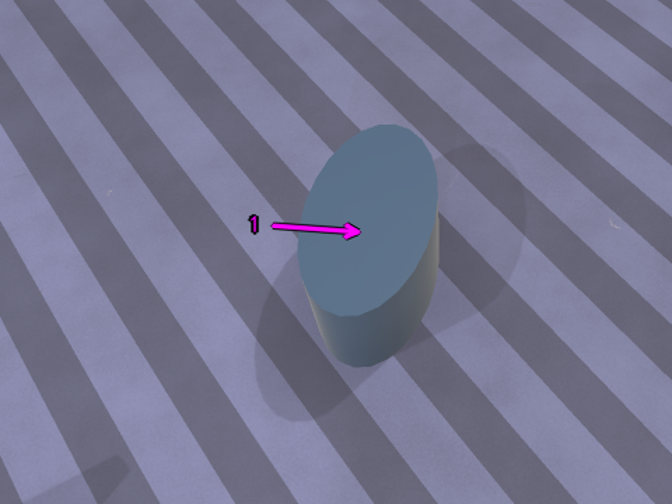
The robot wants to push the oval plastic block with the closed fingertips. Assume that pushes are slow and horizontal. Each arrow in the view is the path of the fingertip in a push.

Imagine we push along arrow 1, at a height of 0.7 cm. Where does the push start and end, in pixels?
From (273, 225) to (357, 231)

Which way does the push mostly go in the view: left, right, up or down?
right

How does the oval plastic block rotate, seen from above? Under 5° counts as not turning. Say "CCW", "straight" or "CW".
CW
